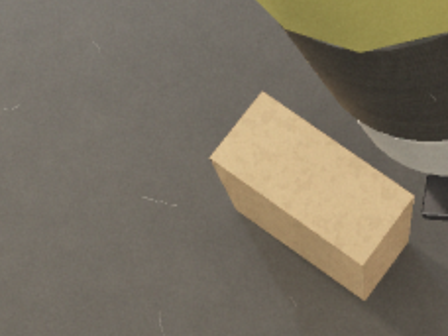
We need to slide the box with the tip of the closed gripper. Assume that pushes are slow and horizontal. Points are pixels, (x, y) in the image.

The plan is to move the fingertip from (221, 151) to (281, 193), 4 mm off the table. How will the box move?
It slides along with almost no turn.
